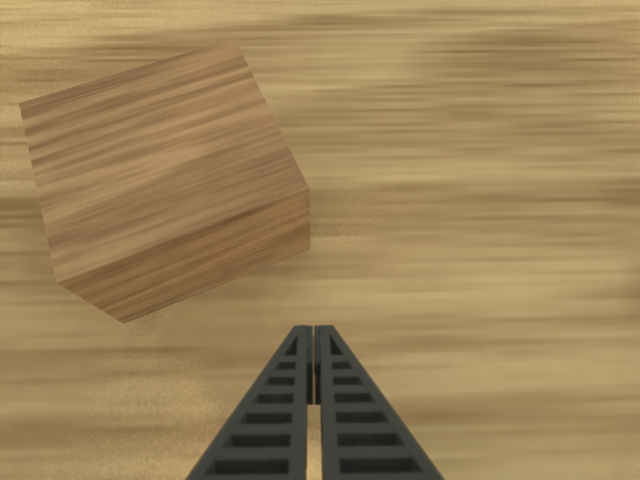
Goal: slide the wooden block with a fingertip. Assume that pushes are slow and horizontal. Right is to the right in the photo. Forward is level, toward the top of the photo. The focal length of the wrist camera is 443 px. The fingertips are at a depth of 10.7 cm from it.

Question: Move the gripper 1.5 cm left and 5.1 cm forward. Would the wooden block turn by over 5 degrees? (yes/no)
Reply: yes

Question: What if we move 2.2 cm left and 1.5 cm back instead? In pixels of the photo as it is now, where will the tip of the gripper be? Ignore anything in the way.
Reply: [218, 412]
